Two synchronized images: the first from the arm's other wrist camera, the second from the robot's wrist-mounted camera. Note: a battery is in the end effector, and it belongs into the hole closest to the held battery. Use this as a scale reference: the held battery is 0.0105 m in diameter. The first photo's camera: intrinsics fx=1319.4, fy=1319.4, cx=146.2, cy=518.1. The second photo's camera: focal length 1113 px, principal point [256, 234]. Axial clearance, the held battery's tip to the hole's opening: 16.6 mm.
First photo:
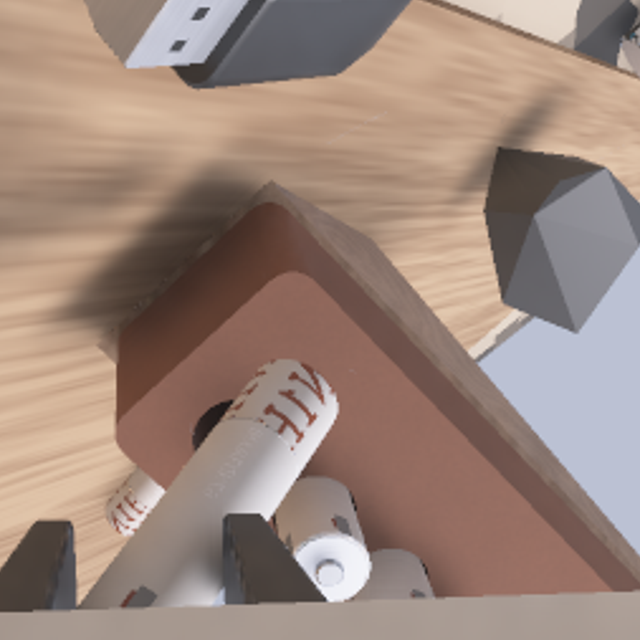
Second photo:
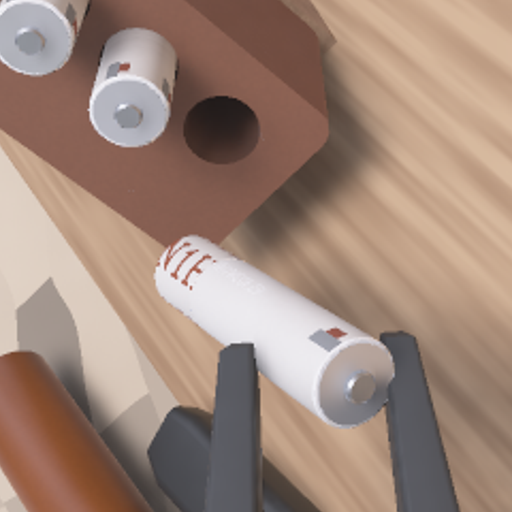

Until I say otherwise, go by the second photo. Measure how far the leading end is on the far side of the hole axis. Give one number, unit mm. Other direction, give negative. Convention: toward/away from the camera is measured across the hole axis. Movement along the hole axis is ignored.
14
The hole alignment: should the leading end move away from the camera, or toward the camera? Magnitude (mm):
Toward, 14 mm
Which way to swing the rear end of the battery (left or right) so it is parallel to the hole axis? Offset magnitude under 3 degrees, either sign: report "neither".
Left
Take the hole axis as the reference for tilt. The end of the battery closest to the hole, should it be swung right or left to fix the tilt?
It should be swung right.
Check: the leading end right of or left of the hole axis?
Left
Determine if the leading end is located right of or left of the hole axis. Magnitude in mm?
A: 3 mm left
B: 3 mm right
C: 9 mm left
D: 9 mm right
A
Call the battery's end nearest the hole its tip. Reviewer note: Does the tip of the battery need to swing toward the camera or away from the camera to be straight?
The tip needs to swing 19° toward the camera.
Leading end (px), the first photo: [295, 396]
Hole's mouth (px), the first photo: [235, 439]
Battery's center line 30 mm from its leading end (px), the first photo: [178, 561]
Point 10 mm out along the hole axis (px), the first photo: [241, 473]
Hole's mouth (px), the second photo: [221, 130]
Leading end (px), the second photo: [188, 271]
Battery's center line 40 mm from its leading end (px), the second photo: [336, 371]
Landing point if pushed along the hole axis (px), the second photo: [193, 209]
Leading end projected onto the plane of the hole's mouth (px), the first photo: [281, 343]
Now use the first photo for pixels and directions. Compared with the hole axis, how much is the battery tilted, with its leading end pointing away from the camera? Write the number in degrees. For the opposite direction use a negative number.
-8
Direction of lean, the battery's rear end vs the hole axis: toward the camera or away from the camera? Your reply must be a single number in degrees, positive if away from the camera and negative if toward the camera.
8
